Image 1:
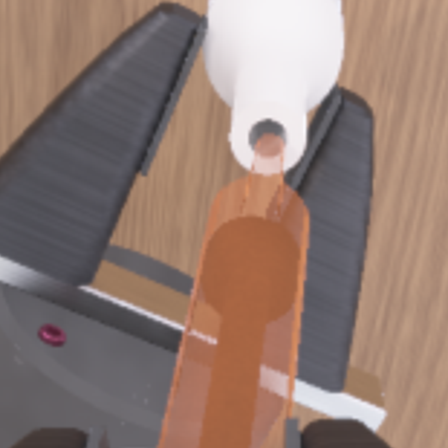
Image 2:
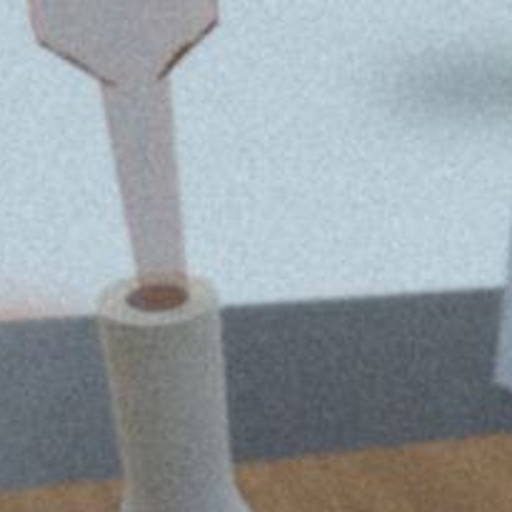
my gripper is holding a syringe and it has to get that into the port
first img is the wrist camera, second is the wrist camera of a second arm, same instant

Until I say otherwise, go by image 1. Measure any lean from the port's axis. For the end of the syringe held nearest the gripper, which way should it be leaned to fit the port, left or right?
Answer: right

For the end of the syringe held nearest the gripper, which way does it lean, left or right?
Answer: left

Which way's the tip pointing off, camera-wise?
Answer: Toward the camera.

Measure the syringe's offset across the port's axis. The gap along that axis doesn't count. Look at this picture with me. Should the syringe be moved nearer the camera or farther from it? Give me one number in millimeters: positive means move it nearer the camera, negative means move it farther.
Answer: +1.1 mm
